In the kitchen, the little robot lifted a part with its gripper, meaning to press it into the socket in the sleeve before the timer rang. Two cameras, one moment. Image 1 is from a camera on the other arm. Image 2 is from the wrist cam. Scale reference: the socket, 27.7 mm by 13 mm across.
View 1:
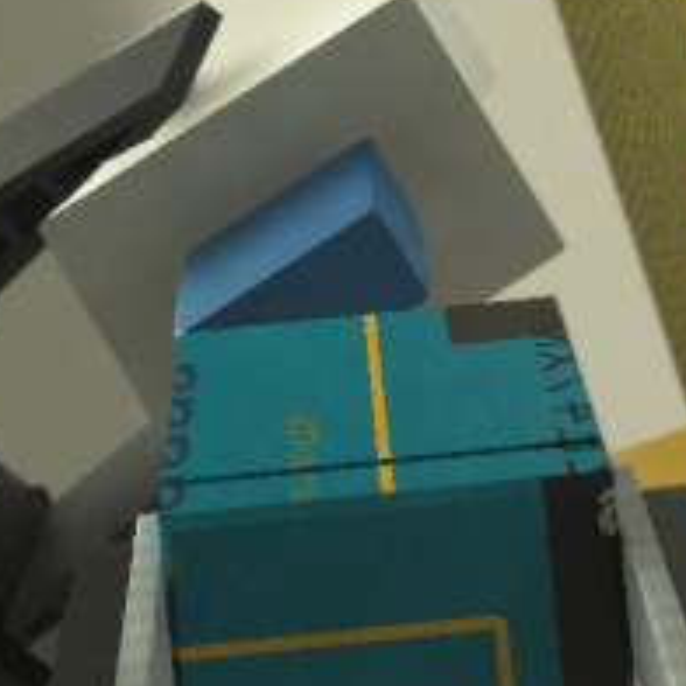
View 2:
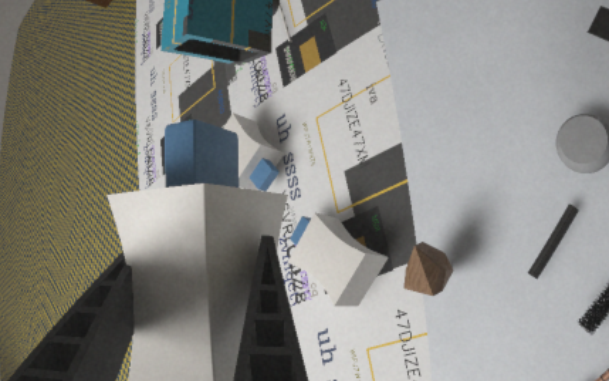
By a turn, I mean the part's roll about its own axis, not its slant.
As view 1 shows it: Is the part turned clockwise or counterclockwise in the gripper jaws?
clockwise
